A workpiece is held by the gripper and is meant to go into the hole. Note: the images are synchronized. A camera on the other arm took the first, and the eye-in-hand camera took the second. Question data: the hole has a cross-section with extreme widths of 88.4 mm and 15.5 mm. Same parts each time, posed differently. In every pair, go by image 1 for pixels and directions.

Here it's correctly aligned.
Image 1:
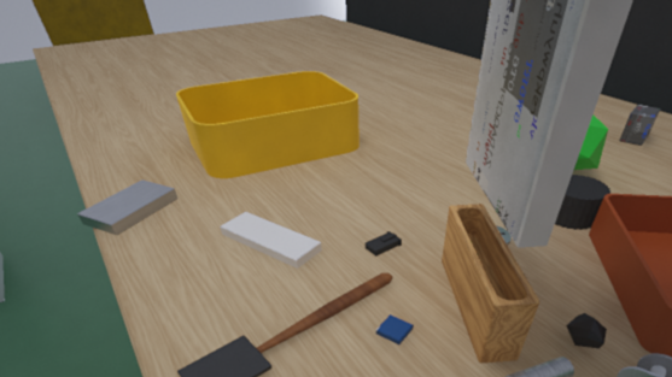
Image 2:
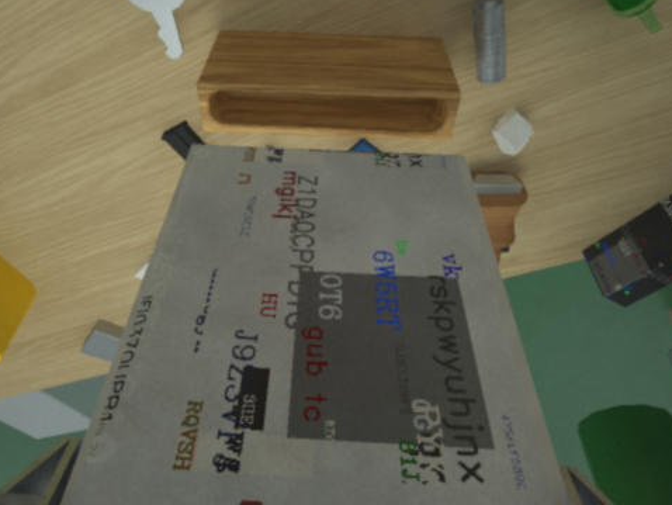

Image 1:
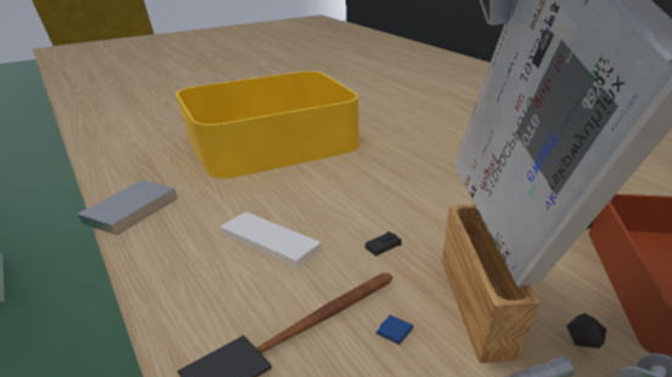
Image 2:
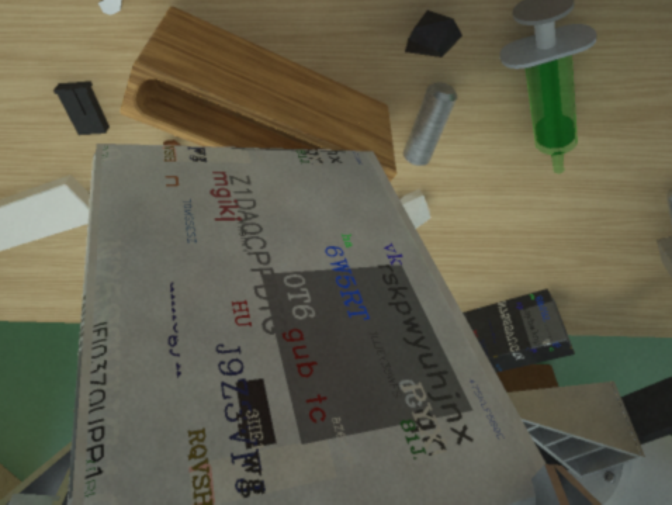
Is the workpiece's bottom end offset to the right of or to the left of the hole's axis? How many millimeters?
Left, 0.9 mm
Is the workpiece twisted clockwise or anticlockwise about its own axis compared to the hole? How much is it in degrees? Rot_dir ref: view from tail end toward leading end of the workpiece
Anticlockwise, 12°
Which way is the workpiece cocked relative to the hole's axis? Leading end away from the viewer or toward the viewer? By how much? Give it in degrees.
Away, 13°
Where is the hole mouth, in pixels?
[488, 246]
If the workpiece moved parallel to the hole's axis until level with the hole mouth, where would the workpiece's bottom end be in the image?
[487, 241]
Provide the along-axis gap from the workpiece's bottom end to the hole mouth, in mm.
14.6 mm

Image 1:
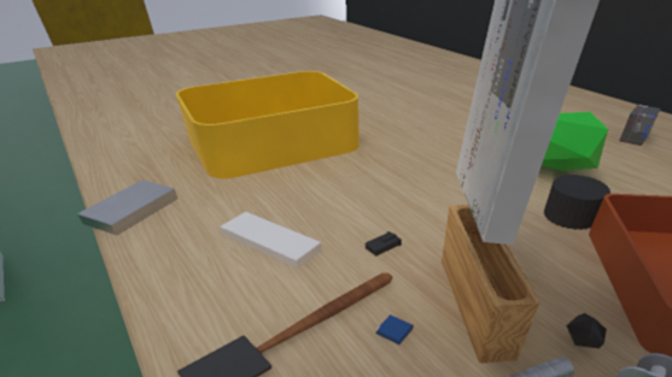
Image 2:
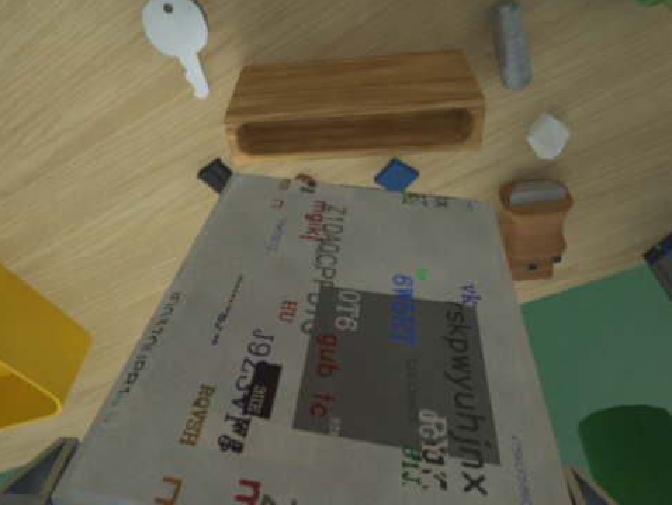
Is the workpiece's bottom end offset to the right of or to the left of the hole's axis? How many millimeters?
Left, 9.1 mm
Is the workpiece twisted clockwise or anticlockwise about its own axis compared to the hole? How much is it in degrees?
Clockwise, 7°
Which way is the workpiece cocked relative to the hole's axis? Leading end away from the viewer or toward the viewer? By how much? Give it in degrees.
Toward, 8°
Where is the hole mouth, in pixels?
[488, 246]
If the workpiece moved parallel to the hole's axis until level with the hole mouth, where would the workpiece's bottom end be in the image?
[470, 247]
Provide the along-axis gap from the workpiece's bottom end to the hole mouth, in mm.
27.2 mm

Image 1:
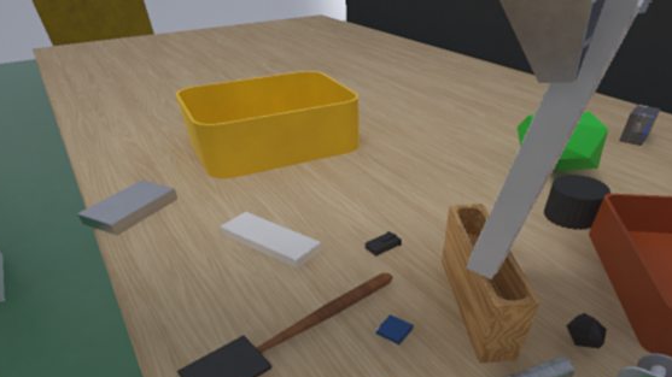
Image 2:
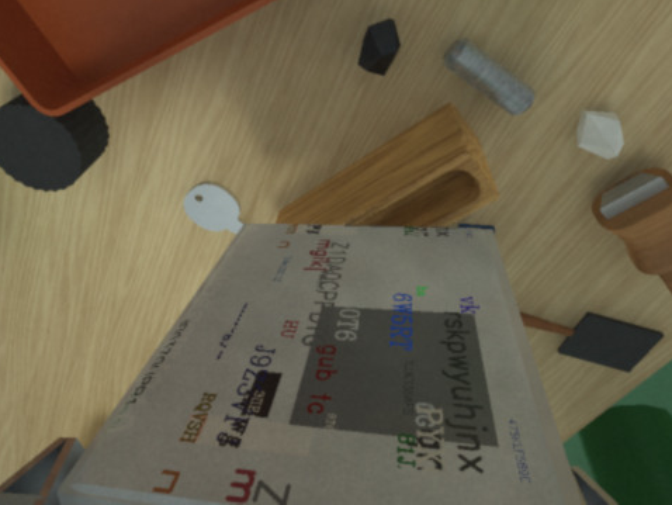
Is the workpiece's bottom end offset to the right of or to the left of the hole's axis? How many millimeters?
Right, 6.0 mm
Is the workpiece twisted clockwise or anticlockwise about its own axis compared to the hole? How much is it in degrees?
Clockwise, 34°
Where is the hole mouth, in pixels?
[488, 246]
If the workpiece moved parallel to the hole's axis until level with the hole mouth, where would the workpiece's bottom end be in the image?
[499, 247]
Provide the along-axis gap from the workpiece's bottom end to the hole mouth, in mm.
9.2 mm
